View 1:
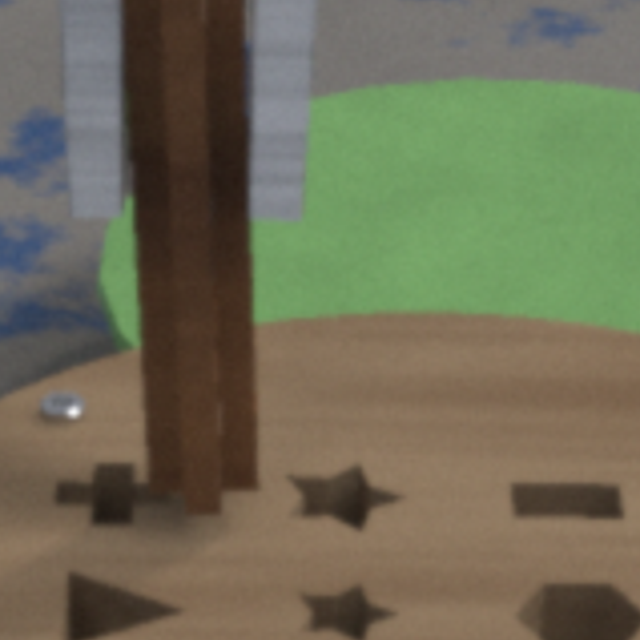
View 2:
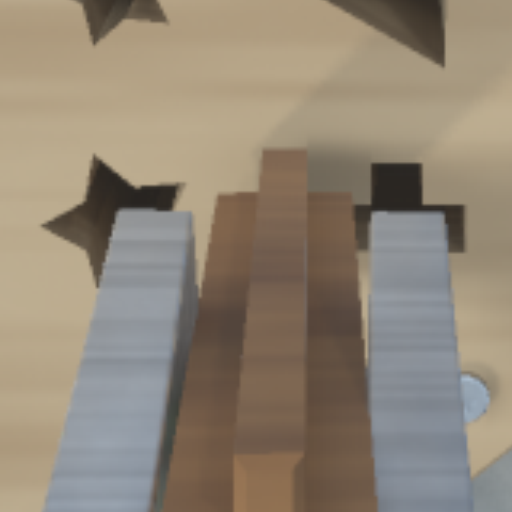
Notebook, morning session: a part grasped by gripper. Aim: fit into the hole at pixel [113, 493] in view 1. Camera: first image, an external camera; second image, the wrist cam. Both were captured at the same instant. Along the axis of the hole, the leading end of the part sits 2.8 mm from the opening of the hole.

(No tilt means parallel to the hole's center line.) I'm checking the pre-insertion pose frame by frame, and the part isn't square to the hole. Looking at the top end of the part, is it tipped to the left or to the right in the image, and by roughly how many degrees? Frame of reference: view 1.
To the left, about 2°
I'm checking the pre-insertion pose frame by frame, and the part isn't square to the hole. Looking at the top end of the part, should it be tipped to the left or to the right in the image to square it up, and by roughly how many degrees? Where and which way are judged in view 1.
To the right, about 2°
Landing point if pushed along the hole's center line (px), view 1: (203, 507)
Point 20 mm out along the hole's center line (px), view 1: (111, 330)
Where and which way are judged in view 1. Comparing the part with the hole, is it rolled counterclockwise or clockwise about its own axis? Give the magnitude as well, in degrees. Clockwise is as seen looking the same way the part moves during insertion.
0°
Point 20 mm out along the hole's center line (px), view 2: (396, 314)
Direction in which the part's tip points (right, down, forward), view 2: [-0.13, -0.24, 0.96]
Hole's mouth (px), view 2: (396, 228)
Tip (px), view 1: (204, 485)
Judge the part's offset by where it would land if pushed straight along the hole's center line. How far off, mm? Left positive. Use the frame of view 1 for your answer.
-9.7 mm
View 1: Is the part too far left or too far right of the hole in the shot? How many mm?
Right, 9.7 mm
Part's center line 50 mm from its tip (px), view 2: (277, 392)
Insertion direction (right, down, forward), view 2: [-0.09, -0.35, 0.93]
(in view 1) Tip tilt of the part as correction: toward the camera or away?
As correction, the tip should be tilted 6° toward the camera.
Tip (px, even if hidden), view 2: (285, 211)
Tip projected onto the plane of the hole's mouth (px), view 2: (286, 201)
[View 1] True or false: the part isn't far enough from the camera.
True
